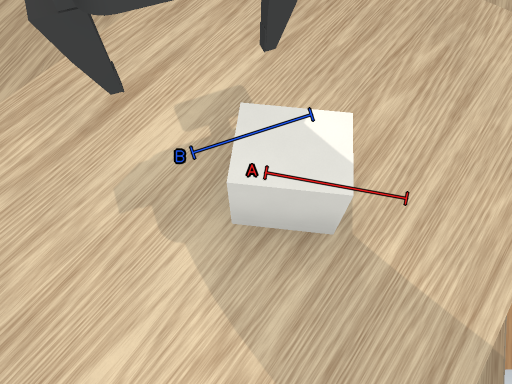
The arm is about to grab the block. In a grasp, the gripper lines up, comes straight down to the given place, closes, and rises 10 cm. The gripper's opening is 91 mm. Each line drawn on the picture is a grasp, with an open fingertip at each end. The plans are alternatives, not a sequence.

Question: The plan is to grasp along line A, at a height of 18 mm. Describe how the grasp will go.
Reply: A finger hits the block on the way in.

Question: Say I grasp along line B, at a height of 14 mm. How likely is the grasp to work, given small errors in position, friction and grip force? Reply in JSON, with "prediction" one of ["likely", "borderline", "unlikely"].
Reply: {"prediction": "unlikely"}
